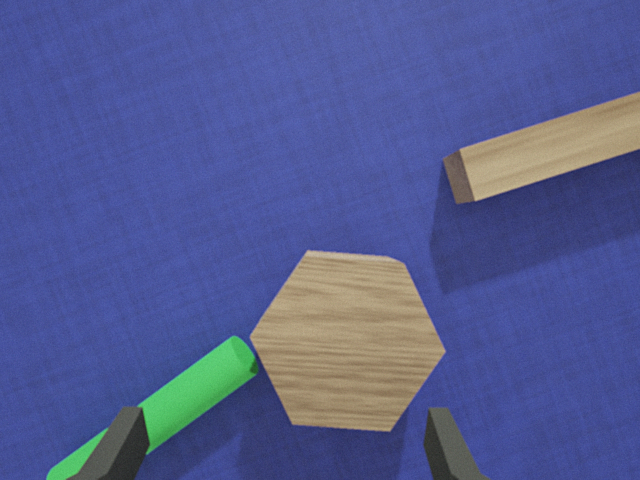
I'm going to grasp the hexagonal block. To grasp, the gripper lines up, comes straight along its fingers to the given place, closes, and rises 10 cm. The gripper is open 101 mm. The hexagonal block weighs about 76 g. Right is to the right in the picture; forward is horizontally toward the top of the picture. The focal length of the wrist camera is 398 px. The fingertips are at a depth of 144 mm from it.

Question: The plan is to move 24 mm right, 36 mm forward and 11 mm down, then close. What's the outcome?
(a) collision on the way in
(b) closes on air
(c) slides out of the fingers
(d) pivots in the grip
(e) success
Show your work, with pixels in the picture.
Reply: Open fingertips: (220, 319) and (481, 321)
Their height above the table: 32 mm
Way in: clear.
The fingers overlap it by 6 mm from their tips.
Width at the pads: 73 mm
Once gripped, the pads press on it about 15° from head-on.
Weight: about 76 g
Center of mass: (344, 332)
The pads can hold that.
Answer: e

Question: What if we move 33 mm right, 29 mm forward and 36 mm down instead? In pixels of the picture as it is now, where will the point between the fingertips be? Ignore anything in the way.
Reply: (366, 322)

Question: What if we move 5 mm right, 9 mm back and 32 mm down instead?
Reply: (303, 410)

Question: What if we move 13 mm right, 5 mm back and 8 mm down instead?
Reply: (322, 429)

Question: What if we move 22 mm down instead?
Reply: (290, 400)

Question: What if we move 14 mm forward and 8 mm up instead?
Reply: (284, 397)

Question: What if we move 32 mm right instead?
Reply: (376, 426)

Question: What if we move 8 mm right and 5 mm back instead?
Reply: (309, 439)

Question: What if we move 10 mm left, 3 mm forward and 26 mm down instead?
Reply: (266, 390)
